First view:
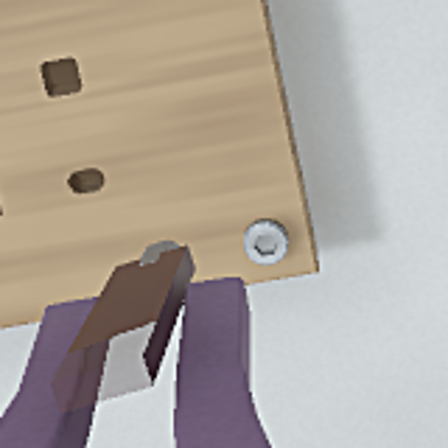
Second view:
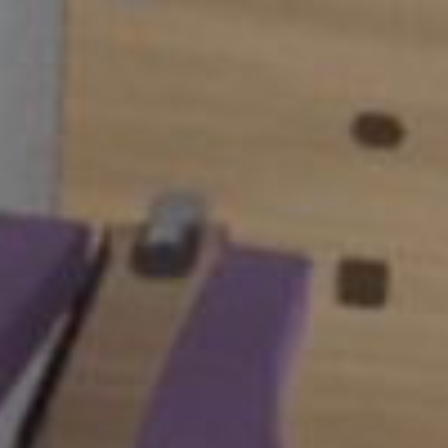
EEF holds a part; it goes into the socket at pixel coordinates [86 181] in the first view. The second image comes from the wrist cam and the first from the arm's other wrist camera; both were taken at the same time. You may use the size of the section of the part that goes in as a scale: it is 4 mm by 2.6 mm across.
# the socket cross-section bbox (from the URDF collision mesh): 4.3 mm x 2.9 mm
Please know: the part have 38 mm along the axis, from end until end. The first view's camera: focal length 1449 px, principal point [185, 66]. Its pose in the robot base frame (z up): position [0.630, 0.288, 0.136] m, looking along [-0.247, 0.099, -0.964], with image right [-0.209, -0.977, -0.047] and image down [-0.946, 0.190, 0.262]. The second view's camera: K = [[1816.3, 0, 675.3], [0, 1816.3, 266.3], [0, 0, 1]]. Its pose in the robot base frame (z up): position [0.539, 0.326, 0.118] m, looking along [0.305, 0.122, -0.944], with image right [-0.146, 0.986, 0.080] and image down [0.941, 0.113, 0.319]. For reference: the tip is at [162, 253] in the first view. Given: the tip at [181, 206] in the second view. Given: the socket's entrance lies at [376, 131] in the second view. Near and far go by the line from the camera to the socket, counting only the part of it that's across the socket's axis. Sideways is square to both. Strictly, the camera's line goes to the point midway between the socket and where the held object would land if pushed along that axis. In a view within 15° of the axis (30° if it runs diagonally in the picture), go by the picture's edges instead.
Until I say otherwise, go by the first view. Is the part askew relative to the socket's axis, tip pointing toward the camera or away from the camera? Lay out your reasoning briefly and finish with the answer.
If it were straight, the part would be seen about 23° from end-on
It's seen about 17° from end-on
Its rear end leans 23 - 17 = 6° toward the camera, so its tip points away from the camera
Final answer: away
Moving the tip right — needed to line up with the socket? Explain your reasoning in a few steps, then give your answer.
Tip at [162, 253], socket at [86, 181]
Gap along the axis ≈ 26.5 mm
Pushed straight in, it lands at [176, 167]
Its miss has a component of 83.2 px right
Scale that way ≈ 8.44 px/mm
Offset = 83.2 / 8.44 = 9.9 mm
Final answer: no
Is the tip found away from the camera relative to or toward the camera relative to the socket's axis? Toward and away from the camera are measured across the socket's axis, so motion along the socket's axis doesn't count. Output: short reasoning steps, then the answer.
The first view: tip at [162, 253], socket at [86, 181]
The second view: tip at [181, 206], socket at [376, 131]
Let g be the gap along the axis, d the offset away from the first view's camera, and s the offset to the right in the first view
s ≈ 9.9 mm
In the first view it looks 4.5 mm out along the axis: 0.35 g + 0.93 d - 0.08 s = 4.5
In the second view it looks 8.5 mm out along the axis: 0.26 g - 0.93 d - 0.25 s = 8.5
Solving: g = 26.7 mm, d = -4.3 mm
Final answer: toward
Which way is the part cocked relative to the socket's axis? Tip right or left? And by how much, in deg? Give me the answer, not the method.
right, 5 degrees
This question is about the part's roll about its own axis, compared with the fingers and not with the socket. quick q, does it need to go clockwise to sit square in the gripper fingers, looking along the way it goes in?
yes
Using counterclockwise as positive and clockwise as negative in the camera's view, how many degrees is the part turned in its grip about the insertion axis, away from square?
+9°
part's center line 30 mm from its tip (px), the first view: [116, 351]
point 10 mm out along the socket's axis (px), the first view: [76, 211]
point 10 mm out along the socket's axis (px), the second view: [366, 164]
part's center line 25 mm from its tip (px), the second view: [110, 402]
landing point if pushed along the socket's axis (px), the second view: [240, 111]
